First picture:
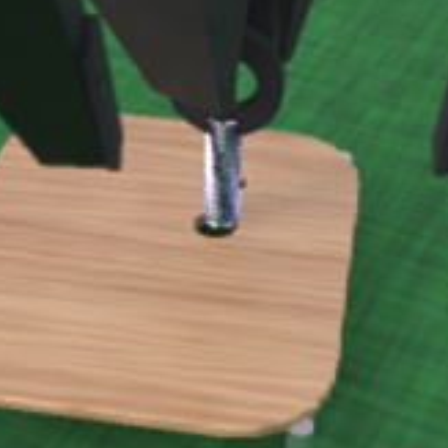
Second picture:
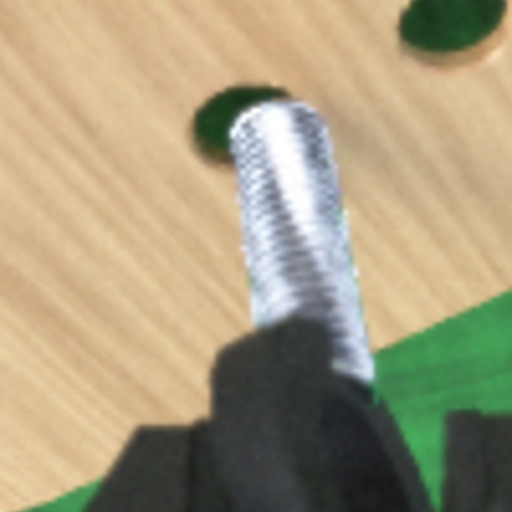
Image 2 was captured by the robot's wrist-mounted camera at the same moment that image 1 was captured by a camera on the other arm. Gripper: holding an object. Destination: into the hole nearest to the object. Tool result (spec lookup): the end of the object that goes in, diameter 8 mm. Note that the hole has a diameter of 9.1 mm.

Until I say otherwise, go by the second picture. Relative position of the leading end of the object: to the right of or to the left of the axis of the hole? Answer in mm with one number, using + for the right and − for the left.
2.3
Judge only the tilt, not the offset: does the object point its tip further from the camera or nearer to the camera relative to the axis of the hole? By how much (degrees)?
0.0°
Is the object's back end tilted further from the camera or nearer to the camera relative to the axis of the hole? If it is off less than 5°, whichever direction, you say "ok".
ok
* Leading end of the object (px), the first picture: (221,217)
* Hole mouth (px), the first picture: (215,224)
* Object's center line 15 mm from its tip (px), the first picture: (223,162)
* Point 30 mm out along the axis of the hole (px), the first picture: (218,110)
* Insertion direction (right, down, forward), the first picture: [-0.04, 0.82, 0.58]
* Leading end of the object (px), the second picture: (279,134)
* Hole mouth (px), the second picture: (249,130)
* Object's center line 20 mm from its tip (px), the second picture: (309,322)
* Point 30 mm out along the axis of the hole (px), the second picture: (296,427)
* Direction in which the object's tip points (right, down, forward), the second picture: [-0.21, -0.74, 0.64]
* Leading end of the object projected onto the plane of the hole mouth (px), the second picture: (278,128)
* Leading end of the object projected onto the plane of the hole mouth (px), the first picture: (221,220)
